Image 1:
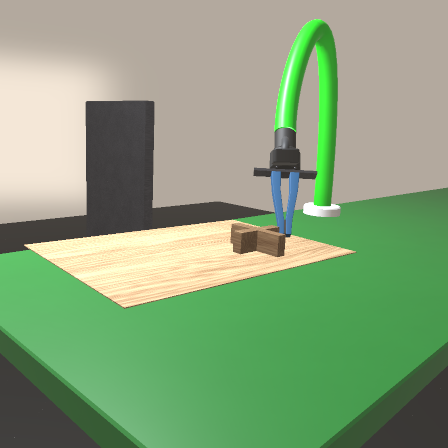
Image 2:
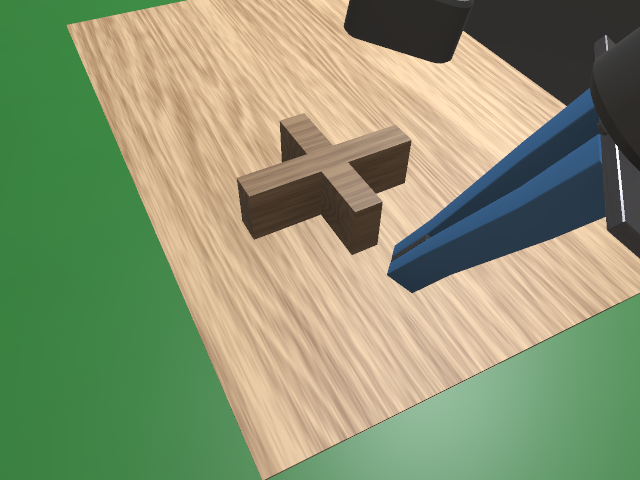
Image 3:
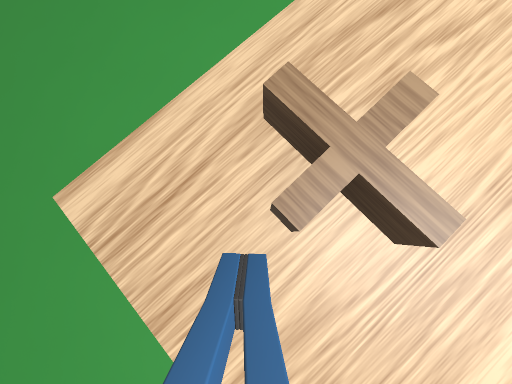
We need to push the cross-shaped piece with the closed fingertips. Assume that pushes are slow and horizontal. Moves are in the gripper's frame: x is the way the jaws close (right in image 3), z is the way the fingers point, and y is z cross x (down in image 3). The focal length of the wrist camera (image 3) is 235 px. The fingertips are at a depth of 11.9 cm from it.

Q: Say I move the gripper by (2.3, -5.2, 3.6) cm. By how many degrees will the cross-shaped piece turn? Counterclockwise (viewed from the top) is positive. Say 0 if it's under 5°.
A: -33
